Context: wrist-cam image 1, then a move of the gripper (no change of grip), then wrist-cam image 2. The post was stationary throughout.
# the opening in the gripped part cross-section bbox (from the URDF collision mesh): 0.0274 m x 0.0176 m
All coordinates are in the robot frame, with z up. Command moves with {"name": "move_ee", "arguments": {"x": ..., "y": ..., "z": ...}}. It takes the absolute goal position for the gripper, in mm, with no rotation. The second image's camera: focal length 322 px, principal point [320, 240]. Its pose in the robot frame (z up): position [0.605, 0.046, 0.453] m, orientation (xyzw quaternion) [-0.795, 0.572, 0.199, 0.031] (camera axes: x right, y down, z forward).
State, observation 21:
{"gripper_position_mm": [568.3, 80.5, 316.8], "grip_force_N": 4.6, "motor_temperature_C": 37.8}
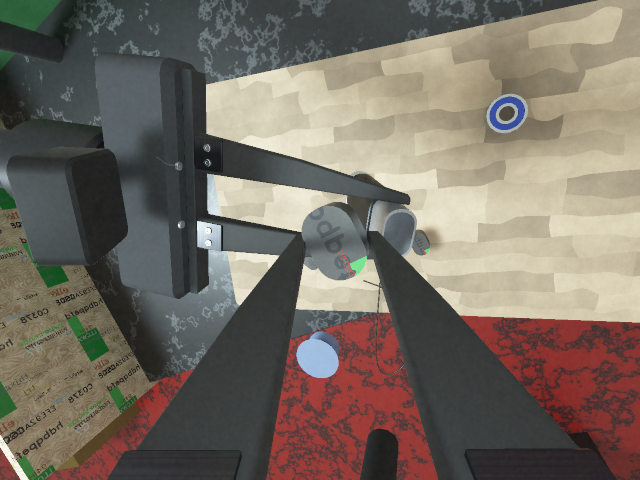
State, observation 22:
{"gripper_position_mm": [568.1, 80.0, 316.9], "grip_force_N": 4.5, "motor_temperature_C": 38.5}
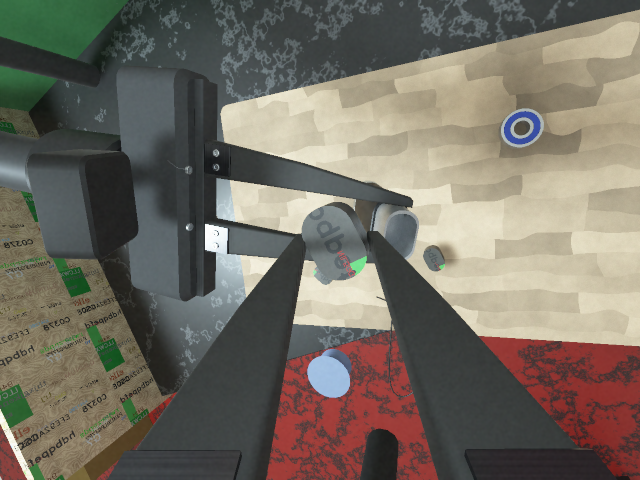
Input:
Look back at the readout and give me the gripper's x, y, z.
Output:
[568.1, 80.0, 316.9]

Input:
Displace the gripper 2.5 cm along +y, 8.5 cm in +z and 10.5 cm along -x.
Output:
{"name": "move_ee", "arguments": {"x": 463.1, "y": 105.0, "z": 401.9}}

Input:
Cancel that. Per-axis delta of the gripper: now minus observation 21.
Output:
[-0.2, -0.5, 0.1]
